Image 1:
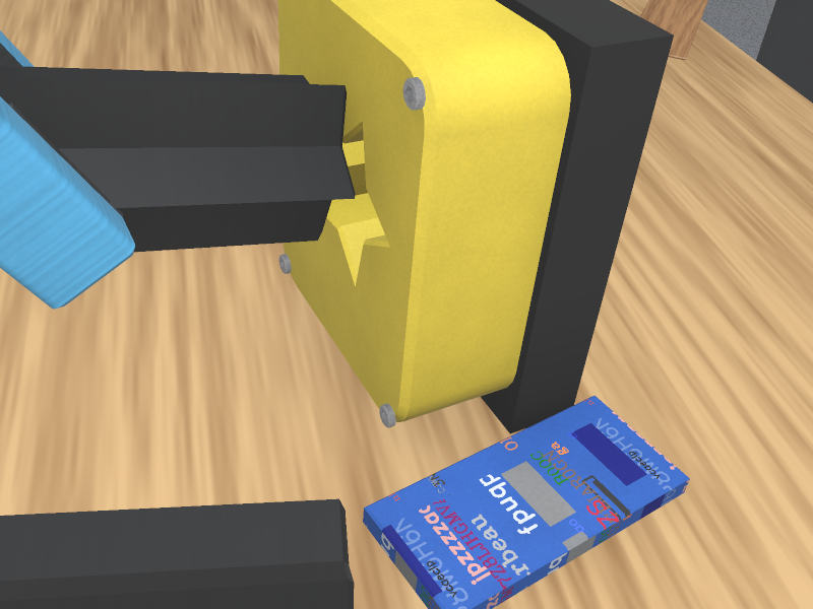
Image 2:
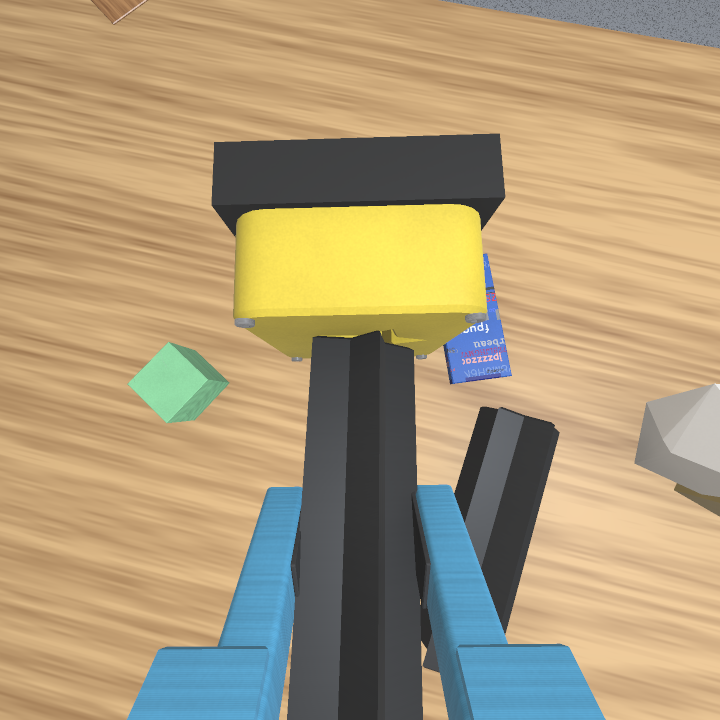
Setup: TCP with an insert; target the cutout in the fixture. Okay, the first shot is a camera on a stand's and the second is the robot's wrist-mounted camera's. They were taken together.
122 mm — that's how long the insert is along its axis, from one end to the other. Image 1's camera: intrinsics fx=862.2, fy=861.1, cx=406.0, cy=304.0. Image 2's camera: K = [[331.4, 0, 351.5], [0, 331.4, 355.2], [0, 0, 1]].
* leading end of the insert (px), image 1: [325, 154]
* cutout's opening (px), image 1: [345, 194]
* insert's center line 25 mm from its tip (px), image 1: [220, 155]
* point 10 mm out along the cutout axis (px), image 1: [306, 202]
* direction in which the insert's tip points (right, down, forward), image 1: [0.88, -0.09, 0.46]
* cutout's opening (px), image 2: [369, 341]
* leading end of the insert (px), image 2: [360, 346]
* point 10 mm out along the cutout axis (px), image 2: [370, 365]
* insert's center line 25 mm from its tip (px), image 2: [358, 410]
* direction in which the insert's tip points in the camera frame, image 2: [0.03, -0.96, 0.28]
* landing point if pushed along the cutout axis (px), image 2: [359, 337]
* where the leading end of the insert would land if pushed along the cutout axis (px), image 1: [339, 151]

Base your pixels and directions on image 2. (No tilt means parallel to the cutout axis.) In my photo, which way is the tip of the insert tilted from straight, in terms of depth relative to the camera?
Away from the camera

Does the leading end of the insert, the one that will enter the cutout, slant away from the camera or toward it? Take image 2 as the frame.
away

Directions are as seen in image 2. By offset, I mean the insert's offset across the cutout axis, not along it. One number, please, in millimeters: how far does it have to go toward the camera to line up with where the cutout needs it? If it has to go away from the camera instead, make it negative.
-9.4 mm

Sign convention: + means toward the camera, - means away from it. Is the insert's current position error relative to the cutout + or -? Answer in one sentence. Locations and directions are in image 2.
The error is +.

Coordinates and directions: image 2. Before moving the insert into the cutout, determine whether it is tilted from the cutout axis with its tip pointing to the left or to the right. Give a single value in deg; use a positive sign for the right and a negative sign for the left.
2

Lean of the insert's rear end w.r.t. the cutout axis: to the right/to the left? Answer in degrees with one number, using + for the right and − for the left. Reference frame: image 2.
-2

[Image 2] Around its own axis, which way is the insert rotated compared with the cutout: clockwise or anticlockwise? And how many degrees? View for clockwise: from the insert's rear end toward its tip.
0°
